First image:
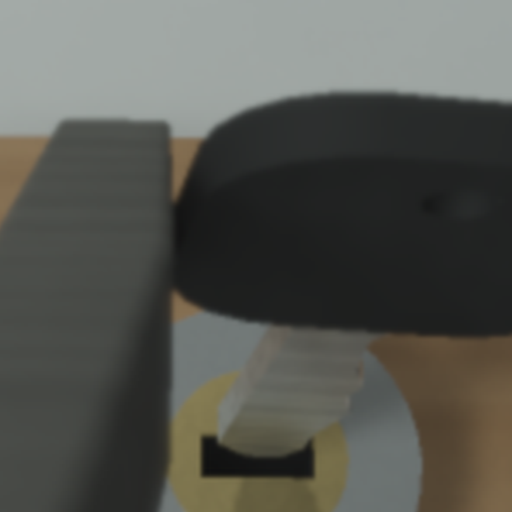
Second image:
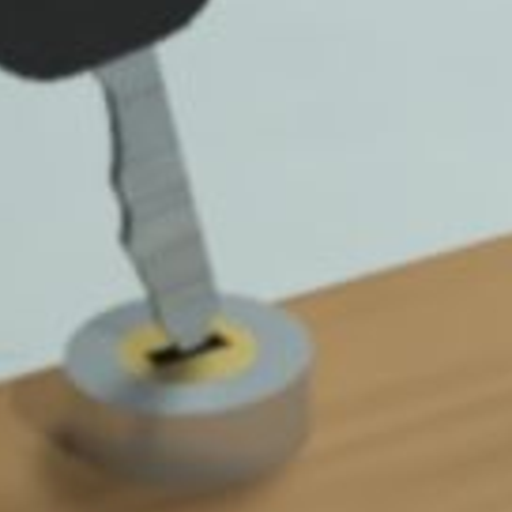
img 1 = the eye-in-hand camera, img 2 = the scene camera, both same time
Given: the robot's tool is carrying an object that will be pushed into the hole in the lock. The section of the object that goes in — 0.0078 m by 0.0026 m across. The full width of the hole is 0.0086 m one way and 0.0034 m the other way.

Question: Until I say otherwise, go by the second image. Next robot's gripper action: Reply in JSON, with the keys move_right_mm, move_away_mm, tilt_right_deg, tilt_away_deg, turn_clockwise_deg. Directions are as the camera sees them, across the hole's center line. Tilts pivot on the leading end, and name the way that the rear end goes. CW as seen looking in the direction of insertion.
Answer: {"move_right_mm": -0.1, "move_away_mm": 0.9, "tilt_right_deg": 10, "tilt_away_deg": -2, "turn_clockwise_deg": 0}

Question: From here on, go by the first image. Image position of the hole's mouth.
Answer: (257, 456)

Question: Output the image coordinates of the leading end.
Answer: (262, 439)

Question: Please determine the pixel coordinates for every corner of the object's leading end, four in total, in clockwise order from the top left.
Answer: (246, 421), (277, 423), (277, 457), (246, 455)

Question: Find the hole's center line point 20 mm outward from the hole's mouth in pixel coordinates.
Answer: (271, 343)

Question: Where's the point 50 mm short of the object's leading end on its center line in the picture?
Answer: (444, 191)

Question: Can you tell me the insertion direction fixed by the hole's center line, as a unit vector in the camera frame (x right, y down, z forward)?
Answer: [-0.01, 0.65, 0.76]

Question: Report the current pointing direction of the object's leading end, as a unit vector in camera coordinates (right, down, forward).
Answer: [-0.15, 0.54, 0.82]

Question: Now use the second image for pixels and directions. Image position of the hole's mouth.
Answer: (187, 350)

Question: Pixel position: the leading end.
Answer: (187, 342)

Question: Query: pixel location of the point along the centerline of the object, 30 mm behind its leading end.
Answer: (115, 67)

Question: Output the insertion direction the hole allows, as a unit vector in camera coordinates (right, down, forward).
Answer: [0.06, 0.89, 0.44]

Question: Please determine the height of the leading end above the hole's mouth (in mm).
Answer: 1 mm

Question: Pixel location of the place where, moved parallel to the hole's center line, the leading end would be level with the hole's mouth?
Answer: (188, 354)

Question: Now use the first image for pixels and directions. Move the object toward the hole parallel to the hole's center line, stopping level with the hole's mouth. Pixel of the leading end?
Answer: (261, 446)

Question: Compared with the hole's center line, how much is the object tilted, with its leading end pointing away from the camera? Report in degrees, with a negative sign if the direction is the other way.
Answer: 5
